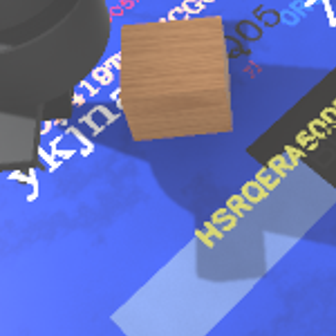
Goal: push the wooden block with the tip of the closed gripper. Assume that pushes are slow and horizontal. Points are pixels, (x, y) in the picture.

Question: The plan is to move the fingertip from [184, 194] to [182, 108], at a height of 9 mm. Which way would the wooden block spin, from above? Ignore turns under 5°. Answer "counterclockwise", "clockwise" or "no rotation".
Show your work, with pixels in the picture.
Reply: In the picture, it goes mostly up.
The center of mass is at [177, 78]. Projected to the push's height, it's at [180, 89].
The push's line passes through the center of mass.
Pushing up, through the center of mass, slides it with almost no turn.
Answer: no rotation
